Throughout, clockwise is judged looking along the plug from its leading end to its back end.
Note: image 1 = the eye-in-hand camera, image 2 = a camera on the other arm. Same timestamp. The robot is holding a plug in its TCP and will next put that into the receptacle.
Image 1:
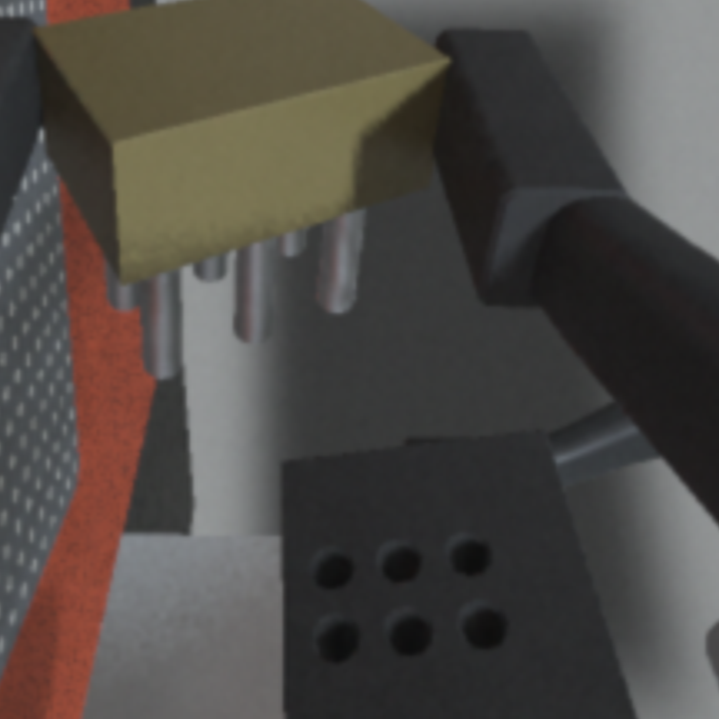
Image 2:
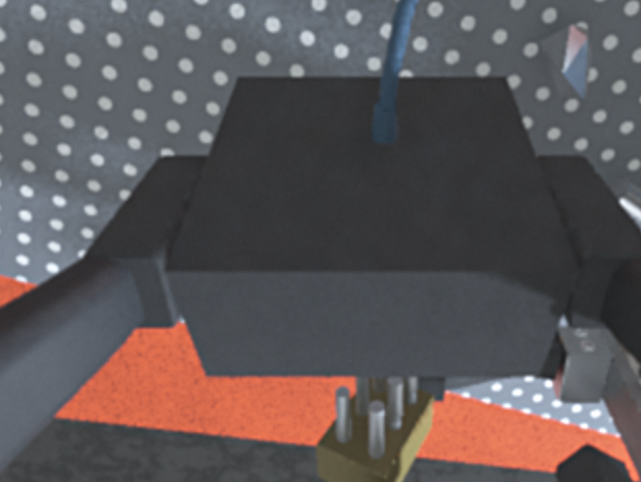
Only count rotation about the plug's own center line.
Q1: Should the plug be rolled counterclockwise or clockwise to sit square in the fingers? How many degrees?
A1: 28 degrees counterclockwise
